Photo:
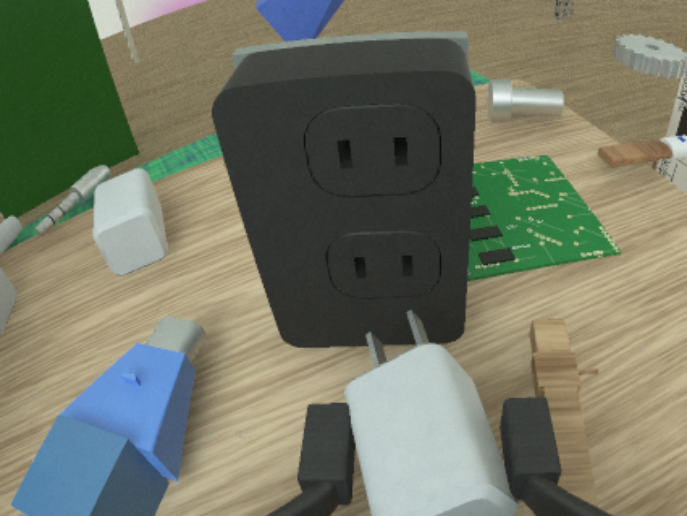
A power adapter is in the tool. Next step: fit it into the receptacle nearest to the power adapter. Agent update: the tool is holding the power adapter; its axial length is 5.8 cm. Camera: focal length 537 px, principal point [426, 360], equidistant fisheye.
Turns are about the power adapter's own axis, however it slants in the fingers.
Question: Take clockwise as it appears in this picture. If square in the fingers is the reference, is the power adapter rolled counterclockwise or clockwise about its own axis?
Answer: Counterclockwise
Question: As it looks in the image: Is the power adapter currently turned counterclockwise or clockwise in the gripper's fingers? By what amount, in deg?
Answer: Counterclockwise, 25°
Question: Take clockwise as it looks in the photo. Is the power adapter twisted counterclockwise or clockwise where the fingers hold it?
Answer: Counterclockwise
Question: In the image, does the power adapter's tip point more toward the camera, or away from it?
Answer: Away
